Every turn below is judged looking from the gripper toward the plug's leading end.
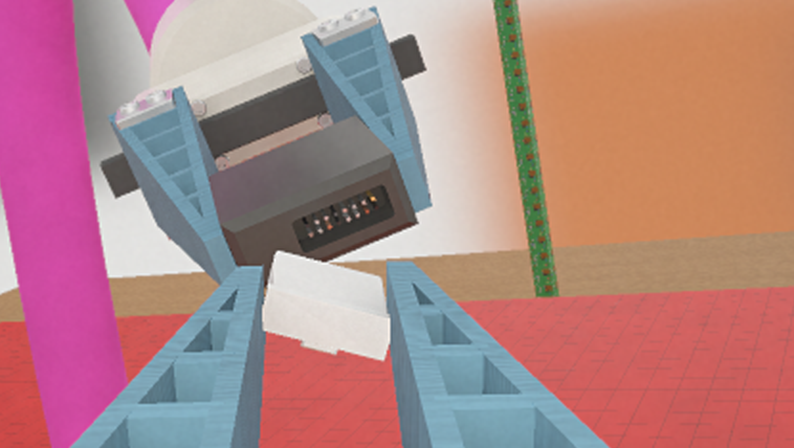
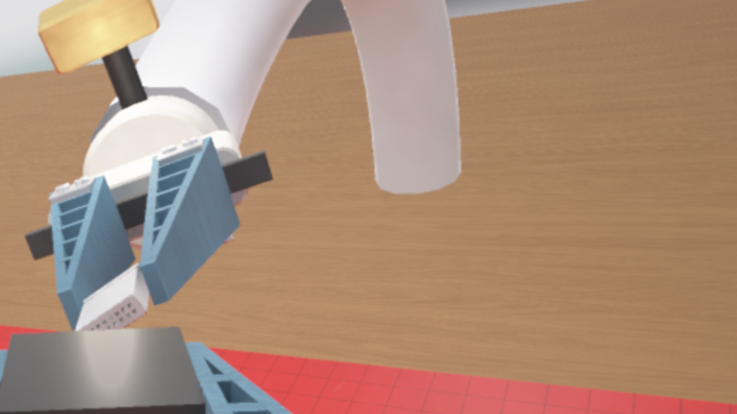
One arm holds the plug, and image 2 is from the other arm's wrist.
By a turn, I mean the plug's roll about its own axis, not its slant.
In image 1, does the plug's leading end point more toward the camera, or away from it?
Away

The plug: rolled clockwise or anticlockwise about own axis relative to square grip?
Clockwise

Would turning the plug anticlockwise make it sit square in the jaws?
Yes
